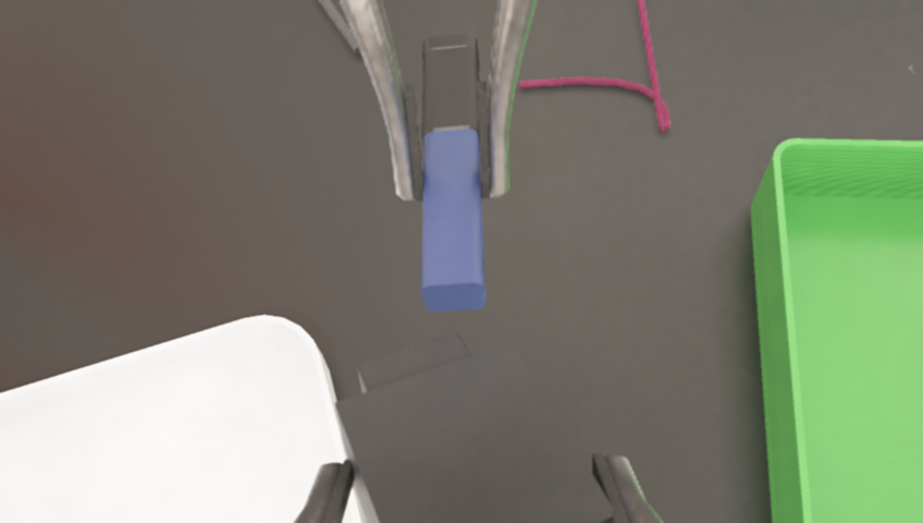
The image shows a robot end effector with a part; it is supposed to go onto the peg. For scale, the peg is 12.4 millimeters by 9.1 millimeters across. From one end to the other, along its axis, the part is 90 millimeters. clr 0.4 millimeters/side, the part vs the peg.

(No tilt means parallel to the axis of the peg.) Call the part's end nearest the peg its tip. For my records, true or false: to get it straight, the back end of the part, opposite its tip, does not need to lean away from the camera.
False
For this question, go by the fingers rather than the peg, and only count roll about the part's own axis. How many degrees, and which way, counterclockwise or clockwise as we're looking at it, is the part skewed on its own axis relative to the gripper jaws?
2 degrees counterclockwise
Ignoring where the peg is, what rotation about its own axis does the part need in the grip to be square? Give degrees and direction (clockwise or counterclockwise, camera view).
2° clockwise
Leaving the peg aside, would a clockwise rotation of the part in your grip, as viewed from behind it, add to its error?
No
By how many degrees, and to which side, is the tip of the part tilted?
21° to the left
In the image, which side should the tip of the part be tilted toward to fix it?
Right
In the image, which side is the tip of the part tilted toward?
Left
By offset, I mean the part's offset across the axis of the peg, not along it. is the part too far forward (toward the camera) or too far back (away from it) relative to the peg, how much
too far back, 5.4 mm
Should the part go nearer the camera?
Yes
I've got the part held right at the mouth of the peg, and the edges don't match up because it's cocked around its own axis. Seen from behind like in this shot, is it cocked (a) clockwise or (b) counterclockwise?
a
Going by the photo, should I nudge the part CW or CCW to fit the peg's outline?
Nudge it 5° CCW.
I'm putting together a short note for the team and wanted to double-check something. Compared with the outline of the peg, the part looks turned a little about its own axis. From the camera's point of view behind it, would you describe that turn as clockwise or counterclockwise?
Clockwise
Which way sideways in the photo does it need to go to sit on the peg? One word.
right
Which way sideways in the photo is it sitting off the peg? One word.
left
